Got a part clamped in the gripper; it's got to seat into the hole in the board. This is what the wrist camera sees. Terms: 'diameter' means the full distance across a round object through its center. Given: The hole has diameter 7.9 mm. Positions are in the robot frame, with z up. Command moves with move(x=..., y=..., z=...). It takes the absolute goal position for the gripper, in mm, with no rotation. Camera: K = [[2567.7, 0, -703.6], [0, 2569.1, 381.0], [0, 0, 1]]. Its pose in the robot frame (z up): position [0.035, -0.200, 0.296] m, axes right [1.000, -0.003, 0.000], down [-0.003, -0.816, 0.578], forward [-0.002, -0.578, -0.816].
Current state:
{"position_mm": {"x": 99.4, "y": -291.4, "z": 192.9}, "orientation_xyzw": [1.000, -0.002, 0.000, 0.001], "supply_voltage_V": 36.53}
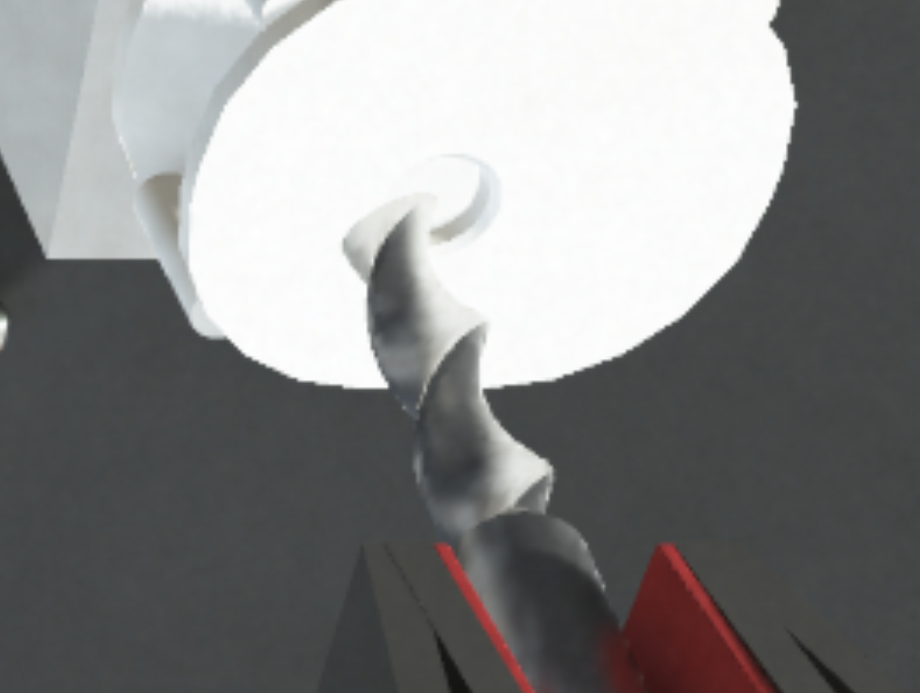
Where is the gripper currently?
{"x": 99.4, "y": -291.4, "z": 192.9}
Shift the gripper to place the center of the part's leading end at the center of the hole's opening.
move(x=107.5, y=-295.9, z=183.2)
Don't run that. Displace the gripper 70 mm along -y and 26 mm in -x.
move(x=73.4, y=-361.4, z=192.9)
